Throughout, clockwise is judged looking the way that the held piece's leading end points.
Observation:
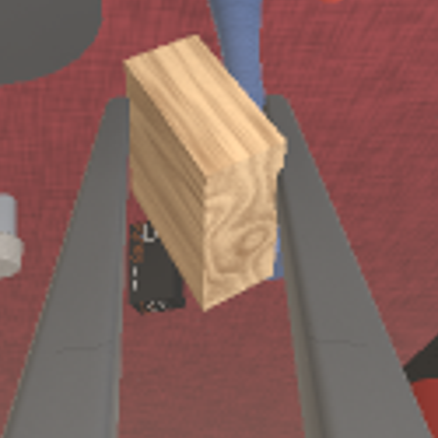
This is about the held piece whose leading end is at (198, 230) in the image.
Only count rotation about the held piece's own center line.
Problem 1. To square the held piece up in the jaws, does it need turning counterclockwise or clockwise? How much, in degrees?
27° clockwise

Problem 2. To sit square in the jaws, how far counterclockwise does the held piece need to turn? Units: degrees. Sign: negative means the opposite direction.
-27
